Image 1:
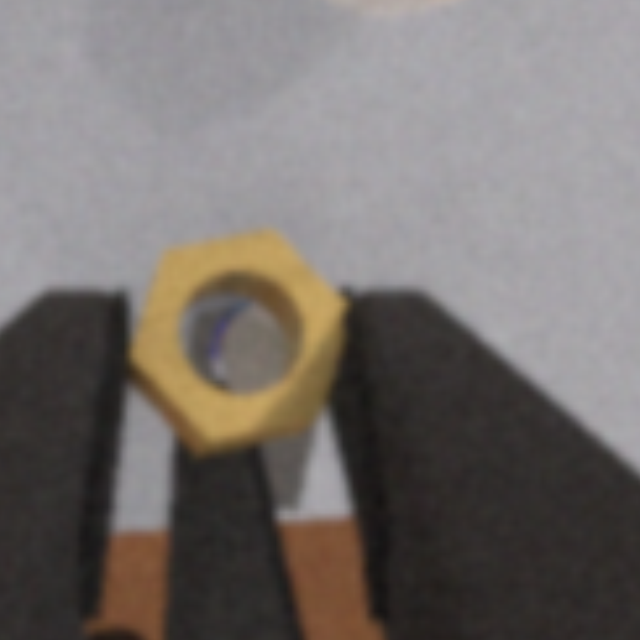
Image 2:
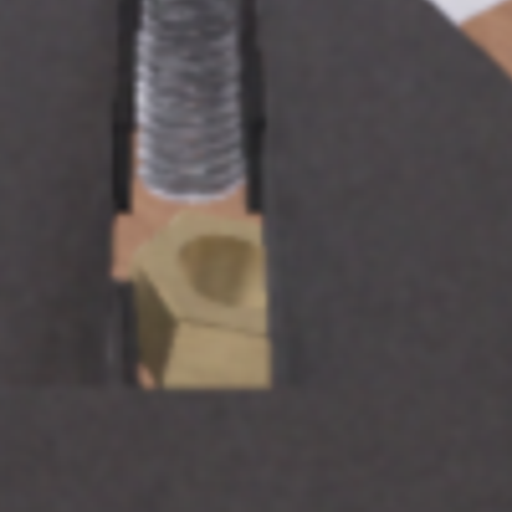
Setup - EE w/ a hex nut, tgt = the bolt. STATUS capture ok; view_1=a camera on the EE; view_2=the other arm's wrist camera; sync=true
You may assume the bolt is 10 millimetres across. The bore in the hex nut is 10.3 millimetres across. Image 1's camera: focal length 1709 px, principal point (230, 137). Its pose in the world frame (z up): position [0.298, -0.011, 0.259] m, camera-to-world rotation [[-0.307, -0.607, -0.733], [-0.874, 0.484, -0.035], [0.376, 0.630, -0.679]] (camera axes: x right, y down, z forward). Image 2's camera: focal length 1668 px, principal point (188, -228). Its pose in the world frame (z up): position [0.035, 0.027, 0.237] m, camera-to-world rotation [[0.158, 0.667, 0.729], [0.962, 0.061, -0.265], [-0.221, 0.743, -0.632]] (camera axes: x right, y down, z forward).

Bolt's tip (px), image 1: (271, 353)
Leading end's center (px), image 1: (227, 353)
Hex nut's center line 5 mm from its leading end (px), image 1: (235, 341)
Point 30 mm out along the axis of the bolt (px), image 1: (268, 352)
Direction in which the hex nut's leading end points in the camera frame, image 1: [-0.14, 0.32, 0.94]
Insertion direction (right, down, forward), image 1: [0.03, 0.13, 0.99]
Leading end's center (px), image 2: (230, 270)
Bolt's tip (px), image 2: (192, 178)
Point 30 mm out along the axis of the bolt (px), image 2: (192, 467)
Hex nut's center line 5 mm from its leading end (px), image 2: (219, 312)
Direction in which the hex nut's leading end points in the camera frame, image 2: [0.21, -0.91, -0.37]
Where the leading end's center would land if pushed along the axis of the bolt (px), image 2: (231, 174)
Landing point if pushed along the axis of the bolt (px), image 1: (231, 353)
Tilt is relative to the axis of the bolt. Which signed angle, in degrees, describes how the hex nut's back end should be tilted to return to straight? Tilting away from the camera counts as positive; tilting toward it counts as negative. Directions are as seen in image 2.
-9°
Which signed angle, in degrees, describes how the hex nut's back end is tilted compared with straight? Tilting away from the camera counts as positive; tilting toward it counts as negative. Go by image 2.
+9°
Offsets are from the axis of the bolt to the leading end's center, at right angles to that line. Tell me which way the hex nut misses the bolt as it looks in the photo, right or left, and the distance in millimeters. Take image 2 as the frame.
Right, 3.5 millimeters
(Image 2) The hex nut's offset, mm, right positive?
3.5 mm
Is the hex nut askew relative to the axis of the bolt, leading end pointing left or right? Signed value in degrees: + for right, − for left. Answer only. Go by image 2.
12
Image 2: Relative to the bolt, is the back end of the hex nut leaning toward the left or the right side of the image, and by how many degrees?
Toward the left side, 12 degrees
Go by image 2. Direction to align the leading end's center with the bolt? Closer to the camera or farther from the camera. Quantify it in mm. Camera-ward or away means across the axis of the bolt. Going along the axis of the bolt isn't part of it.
Closer, 0.9 mm
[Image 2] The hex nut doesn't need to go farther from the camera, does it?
No, it doesn't.
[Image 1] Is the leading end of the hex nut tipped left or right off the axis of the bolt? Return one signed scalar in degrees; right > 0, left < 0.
-10
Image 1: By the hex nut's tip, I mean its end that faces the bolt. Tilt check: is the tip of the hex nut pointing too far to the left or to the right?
left
